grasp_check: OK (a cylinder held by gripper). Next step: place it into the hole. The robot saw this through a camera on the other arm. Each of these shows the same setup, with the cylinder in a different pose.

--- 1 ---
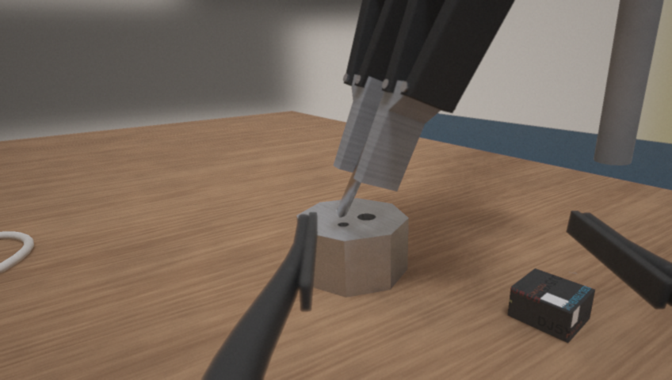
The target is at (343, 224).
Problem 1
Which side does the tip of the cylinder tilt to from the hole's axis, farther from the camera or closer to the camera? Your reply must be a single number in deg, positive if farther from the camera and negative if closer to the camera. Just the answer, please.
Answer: 30
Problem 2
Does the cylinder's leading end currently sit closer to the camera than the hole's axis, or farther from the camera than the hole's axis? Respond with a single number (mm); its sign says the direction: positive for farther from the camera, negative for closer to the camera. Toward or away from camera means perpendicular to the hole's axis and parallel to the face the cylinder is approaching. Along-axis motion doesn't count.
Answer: 0.4
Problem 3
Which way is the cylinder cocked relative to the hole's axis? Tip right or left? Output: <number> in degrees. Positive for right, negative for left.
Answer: -17

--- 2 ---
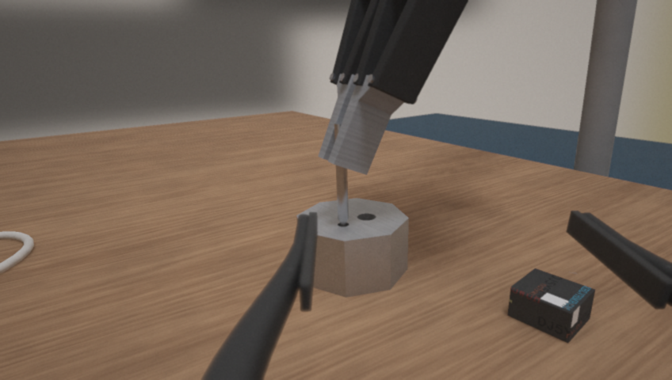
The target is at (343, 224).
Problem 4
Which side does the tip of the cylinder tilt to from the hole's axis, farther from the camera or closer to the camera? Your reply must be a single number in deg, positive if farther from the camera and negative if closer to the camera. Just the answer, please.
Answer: 0
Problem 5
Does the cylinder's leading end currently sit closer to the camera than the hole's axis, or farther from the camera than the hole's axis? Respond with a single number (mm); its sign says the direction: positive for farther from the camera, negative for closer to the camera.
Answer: 0.0
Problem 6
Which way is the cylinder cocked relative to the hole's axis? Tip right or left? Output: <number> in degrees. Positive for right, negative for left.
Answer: 0

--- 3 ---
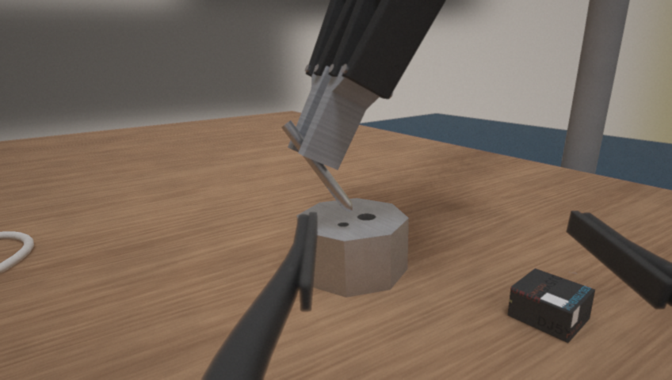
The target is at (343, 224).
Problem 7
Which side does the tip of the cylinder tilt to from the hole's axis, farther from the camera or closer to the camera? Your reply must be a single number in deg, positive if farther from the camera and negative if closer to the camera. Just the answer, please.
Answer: -4
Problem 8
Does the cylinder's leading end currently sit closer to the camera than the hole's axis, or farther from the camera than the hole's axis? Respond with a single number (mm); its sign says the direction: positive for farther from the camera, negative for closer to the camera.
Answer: -8.8
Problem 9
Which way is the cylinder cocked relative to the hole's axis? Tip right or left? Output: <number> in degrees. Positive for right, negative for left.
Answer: 34

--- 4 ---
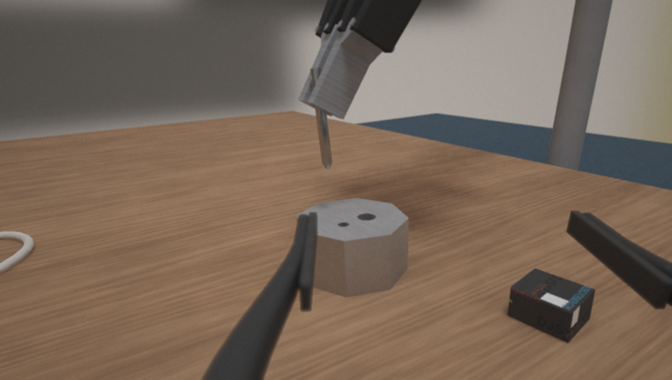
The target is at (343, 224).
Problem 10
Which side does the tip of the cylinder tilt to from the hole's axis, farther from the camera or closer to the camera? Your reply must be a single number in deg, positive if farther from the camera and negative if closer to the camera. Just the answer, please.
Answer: -5
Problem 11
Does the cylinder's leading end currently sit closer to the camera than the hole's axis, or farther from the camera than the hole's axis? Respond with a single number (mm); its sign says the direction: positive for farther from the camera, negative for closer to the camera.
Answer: 20.3
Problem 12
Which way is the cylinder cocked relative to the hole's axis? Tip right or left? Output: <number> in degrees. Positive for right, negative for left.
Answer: 5

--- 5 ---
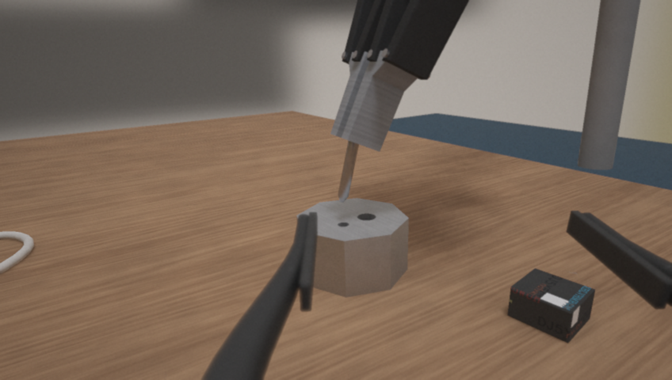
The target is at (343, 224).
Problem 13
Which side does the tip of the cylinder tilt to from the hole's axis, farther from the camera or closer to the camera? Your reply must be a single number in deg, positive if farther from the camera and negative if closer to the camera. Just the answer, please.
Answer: -3
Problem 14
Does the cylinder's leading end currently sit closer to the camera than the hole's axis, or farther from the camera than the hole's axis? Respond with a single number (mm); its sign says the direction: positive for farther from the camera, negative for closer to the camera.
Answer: 4.9
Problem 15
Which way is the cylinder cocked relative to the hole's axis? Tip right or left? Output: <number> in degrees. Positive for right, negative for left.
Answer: -13

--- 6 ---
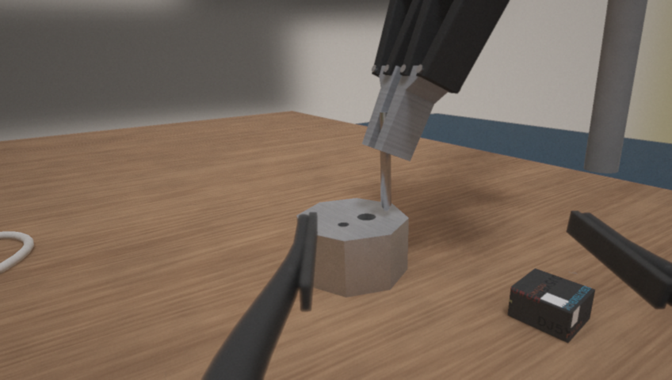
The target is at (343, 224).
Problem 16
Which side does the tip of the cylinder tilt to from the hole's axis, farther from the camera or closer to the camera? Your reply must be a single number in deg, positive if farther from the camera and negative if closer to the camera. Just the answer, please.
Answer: -3
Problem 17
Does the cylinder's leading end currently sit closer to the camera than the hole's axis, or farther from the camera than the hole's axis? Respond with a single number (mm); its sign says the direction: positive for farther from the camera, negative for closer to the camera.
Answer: 13.6
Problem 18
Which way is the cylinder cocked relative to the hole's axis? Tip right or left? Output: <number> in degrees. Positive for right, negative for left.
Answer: 0

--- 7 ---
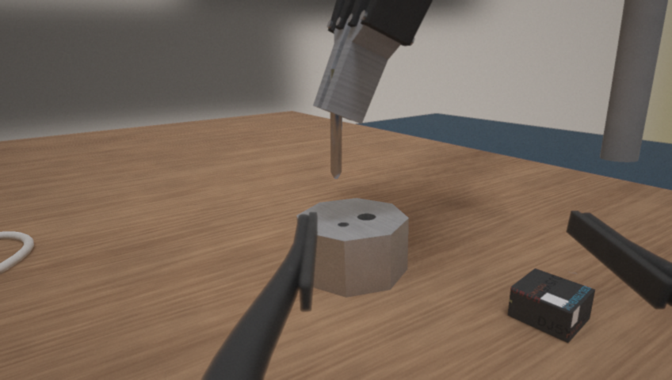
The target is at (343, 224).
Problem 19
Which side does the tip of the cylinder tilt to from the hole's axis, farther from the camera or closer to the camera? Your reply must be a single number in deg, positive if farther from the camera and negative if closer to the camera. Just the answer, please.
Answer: -1
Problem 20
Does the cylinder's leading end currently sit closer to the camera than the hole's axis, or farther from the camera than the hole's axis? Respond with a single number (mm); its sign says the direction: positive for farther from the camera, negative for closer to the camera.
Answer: 0.1
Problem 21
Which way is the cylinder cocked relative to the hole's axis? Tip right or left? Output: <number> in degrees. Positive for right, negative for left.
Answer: -2

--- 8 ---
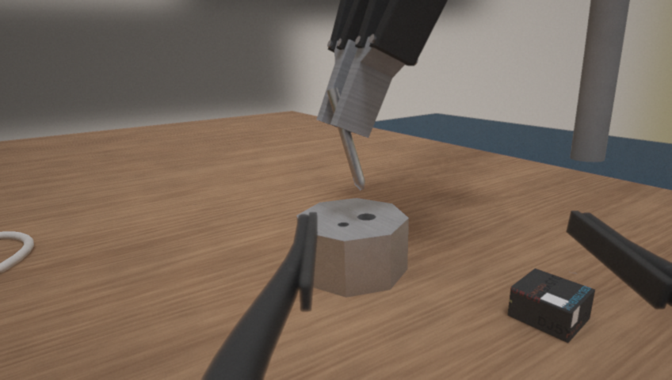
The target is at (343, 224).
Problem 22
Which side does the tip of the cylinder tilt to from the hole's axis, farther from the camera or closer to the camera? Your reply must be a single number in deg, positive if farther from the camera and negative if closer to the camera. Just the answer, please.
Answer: -16
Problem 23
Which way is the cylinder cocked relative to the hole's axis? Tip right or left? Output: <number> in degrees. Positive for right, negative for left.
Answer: 15
